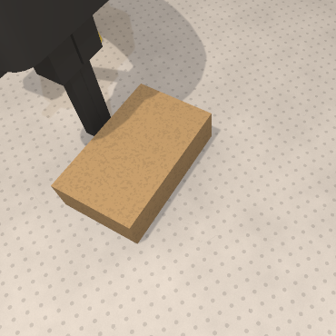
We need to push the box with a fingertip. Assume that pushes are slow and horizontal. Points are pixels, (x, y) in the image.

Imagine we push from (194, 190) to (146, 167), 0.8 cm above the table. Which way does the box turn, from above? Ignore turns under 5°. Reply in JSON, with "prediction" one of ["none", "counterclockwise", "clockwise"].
{"prediction": "none"}
